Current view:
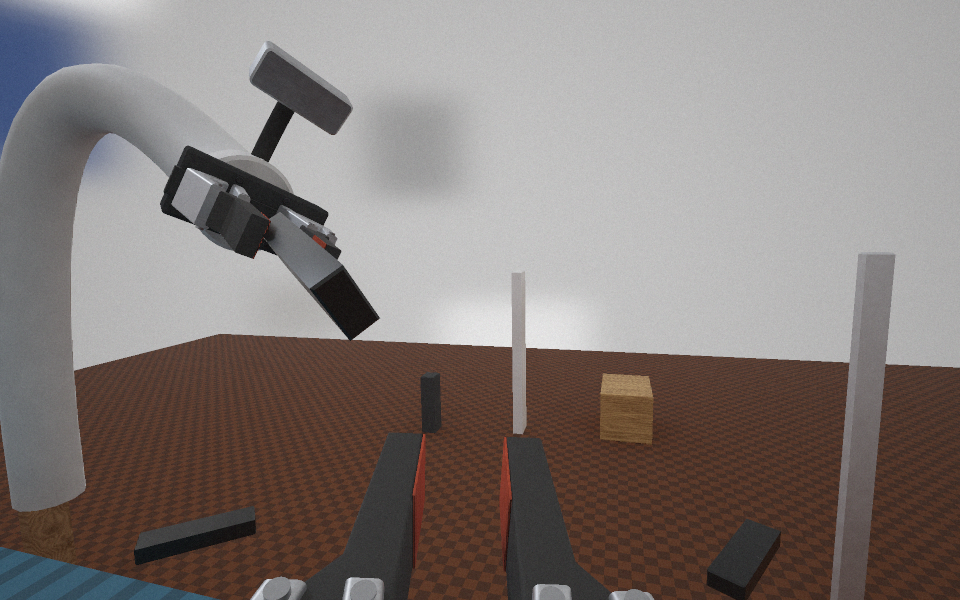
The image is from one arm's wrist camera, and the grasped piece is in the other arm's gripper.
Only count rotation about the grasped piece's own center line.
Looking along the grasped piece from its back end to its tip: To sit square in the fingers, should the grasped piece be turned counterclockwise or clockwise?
clockwise

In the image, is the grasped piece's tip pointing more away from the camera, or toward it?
toward

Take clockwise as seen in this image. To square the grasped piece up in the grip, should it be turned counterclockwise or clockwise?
counterclockwise

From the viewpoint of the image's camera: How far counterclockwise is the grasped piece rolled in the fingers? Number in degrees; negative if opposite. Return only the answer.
-31
